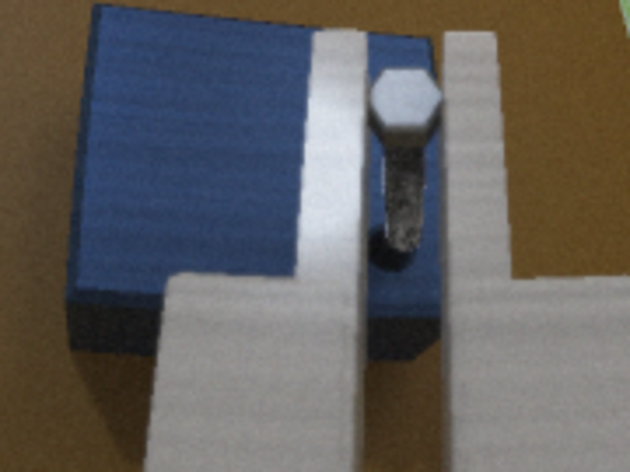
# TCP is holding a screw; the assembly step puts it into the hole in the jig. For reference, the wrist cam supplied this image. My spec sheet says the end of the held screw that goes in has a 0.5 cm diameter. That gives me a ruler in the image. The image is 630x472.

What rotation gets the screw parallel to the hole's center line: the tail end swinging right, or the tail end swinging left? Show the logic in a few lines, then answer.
Leading end at (403, 236)
30 mm back along its center line: (404, 120)
If it were straight, that would be at (485, 135)
The difference has a component of 77.4 px left
At about 8.79 px/mm, that's 77.4 / 8.79 = 8.8 mm
Its tail end leans asin(8.8 / 30) = 17° that way, so its leading end points right
=> right

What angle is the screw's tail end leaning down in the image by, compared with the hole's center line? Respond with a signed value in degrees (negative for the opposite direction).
-2

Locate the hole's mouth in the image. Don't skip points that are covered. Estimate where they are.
(390, 247)

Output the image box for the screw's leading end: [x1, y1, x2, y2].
[386, 220, 421, 252]

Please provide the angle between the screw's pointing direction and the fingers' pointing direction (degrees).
90 degrees

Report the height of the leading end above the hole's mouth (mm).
4.0 mm

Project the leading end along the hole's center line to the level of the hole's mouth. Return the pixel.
(395, 246)
